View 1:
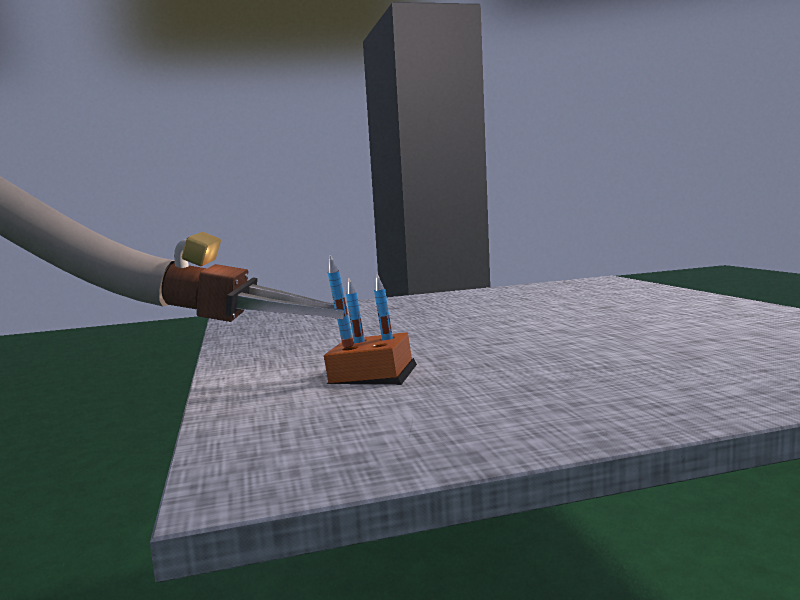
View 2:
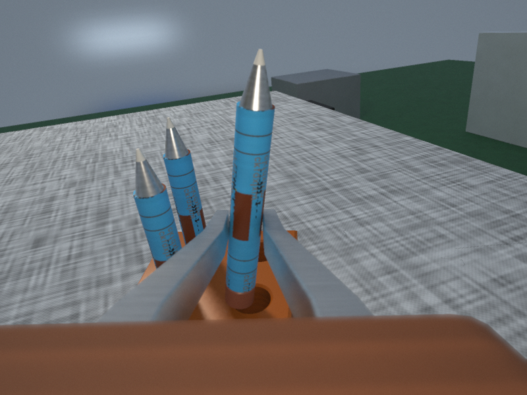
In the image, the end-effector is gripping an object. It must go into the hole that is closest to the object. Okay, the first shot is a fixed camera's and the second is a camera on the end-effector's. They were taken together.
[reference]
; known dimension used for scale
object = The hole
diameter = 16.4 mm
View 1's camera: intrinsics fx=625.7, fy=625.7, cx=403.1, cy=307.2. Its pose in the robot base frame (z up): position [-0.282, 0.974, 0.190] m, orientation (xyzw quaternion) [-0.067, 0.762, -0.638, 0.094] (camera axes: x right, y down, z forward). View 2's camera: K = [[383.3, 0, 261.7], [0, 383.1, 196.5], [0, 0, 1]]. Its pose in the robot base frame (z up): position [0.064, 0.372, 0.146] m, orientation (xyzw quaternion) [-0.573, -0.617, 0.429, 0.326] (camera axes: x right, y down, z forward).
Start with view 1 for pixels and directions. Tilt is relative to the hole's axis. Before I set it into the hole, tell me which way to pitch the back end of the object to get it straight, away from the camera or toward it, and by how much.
Away from the camera by 11°
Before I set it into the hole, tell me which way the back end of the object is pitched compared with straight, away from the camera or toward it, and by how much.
Toward the camera by 11°
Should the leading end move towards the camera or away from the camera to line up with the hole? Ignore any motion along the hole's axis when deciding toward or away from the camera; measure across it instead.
Towards
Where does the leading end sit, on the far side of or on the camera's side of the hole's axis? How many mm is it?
5.9 mm to the far side
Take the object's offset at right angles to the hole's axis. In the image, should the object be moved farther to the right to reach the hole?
Yes
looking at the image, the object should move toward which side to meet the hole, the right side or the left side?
the right side
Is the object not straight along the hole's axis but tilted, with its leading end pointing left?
No
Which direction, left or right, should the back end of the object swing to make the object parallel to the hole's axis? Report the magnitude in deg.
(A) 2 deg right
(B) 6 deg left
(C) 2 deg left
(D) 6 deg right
A
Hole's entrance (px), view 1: (350, 348)
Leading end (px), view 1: (348, 345)
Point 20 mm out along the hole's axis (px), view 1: (347, 330)
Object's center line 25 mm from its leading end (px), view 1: (344, 324)
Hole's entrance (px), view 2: (252, 297)
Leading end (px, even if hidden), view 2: (239, 299)
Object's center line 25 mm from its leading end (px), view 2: (243, 254)
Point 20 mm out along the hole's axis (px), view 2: (246, 263)
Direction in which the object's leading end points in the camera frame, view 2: [-0.09, 0.87, 0.49]
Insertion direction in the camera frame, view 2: [0.10, 0.86, 0.50]
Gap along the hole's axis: 2.3 mm
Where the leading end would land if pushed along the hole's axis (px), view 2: (239, 303)
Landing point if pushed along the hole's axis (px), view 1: (348, 347)
